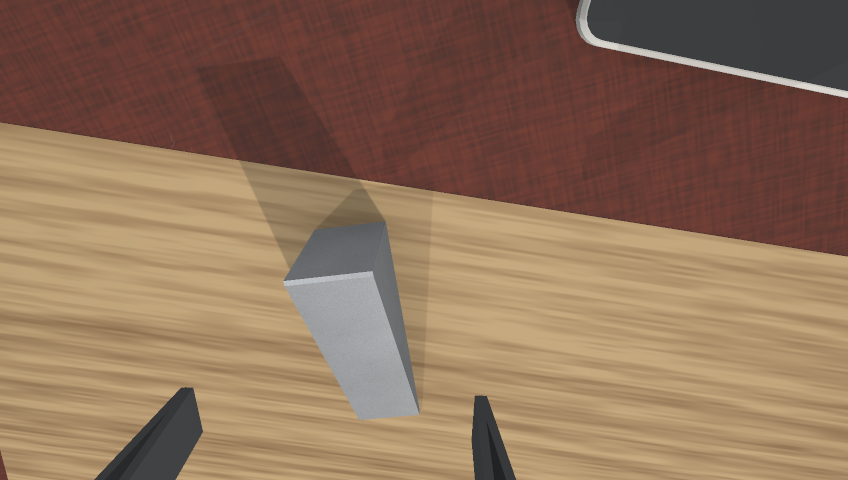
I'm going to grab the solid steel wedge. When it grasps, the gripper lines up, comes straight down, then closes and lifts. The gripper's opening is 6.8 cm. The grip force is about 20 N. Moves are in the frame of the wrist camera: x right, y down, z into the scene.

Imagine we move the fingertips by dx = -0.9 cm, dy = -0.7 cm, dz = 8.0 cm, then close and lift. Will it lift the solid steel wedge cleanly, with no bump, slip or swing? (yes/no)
yes

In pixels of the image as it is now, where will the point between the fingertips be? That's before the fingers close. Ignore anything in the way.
[348, 328]

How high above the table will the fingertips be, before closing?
2.3 cm

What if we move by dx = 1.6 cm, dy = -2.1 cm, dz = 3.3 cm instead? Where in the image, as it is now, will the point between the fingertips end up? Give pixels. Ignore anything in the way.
[404, 310]

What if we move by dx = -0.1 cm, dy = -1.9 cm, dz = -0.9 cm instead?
[322, 346]

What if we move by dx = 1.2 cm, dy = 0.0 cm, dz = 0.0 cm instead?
[385, 414]

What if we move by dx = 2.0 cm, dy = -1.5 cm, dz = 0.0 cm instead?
[416, 352]
